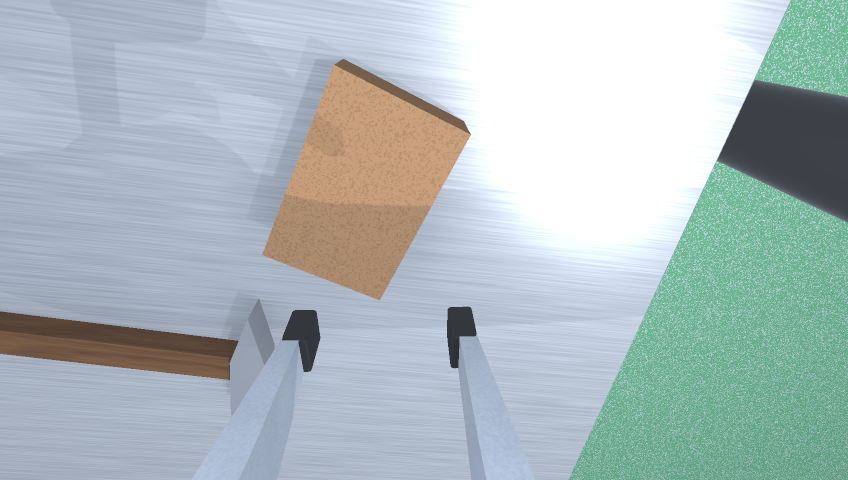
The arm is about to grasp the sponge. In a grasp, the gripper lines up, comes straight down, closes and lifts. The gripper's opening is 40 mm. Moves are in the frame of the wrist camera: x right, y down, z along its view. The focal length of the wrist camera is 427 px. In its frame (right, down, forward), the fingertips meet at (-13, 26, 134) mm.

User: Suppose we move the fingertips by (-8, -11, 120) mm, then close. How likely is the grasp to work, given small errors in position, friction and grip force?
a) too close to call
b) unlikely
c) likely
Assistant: b

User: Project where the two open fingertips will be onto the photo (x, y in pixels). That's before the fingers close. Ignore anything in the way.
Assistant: (354, 265) and (422, 264)

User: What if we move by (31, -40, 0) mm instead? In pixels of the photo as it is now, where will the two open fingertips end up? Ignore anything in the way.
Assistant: (419, 194) and (546, 192)

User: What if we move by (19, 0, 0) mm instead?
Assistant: (379, 324) and (507, 321)
